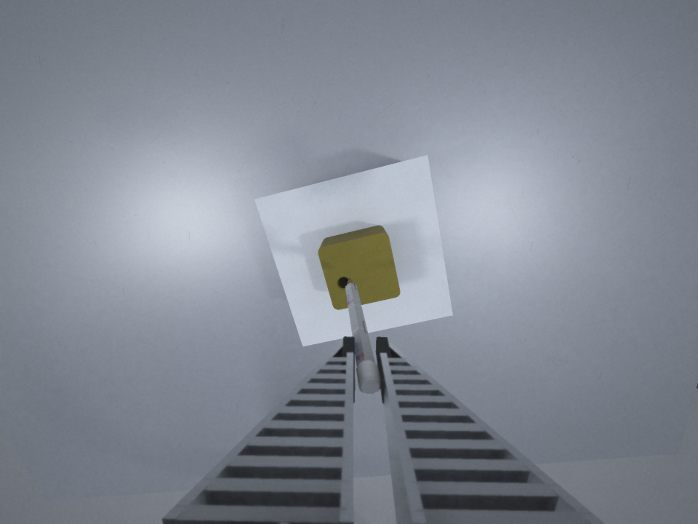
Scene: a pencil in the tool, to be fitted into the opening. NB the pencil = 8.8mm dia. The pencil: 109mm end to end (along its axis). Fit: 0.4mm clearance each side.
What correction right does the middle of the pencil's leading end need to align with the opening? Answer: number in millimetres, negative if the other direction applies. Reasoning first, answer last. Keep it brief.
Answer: Leading end at [349, 278], opening at [343, 283]
Gap along the axis ≈ 21.8 mm
Pushed straight in, it lands at [349, 269]
Its miss has a component of 5.2 px right
Scale that way ≈ 1.23 px/mm
Offset = 5.2 / 1.23 = 4.2 mm
Answer: -4.2
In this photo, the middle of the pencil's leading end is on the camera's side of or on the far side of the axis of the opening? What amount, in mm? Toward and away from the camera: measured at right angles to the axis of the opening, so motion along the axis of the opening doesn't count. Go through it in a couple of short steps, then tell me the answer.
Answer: Leading end at [349, 278], opening at [343, 283]
Gap along the axis ≈ 21.8 mm
Pushed straight in, it lands at [349, 269]
Its miss has a component of 14.3 px towards the camera
Scale that way ≈ 1.16 px/mm
Offset = 14.3 / 1.16 = 12.3 mm
Answer: 12.3 mm to the camera's side
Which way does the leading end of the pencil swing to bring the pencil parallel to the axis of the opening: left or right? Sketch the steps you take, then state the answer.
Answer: Leading end at [349, 278]
50 mm back along its center line: [355, 311]
If it were straight, that would be at [348, 308]
The difference has a component of 7.6 px right
At about 1.76 px/mm, that's 7.6 / 1.76 = 4.3 mm
Its rear end leans asin(4.3 / 50) = 5° that way, so its leading end points left
Answer: right
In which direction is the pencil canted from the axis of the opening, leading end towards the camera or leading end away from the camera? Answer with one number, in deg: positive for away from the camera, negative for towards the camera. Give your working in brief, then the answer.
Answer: Leading end at [349, 278]
50 mm back along its center line: [355, 311]
If it were straight, that would be at [348, 308]
The difference has a component of 2.5 px away from the camera
At about 1.61 px/mm, that's 2.5 / 1.61 = 1.6 mm
Its rear end leans asin(1.6 / 50) = 2° that way, so its leading end points towards the camera
Answer: -2
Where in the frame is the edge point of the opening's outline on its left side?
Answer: [337, 282]
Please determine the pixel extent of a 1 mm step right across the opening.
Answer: 1.2
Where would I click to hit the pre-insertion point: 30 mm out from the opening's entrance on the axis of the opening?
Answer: [342, 298]
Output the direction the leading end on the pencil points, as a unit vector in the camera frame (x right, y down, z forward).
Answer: [-0.07, -0.32, 0.95]
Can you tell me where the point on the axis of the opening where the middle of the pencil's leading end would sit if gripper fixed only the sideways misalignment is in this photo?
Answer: [342, 293]
